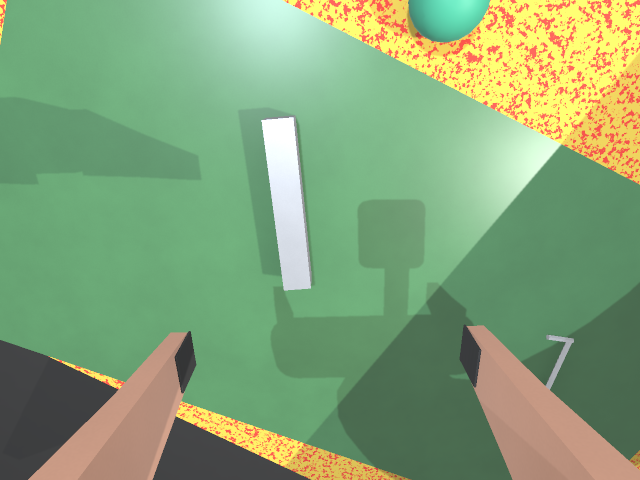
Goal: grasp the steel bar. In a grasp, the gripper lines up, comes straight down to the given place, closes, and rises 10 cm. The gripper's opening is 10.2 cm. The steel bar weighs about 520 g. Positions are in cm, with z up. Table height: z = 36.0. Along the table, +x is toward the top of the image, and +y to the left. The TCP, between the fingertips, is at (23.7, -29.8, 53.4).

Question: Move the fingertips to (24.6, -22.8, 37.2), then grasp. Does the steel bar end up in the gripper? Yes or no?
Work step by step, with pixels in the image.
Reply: Open fingertips: (165, 207) and (299, 203)
Their height above the table: 1.2 cm
Way in: a finger hits the steel bar at (297, 198).
Answer: No

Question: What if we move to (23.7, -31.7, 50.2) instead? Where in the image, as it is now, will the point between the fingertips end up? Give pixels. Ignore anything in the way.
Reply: (366, 301)

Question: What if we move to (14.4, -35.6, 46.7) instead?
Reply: (416, 404)

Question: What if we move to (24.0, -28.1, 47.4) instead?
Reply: (293, 271)

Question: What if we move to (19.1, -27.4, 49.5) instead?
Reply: (279, 373)
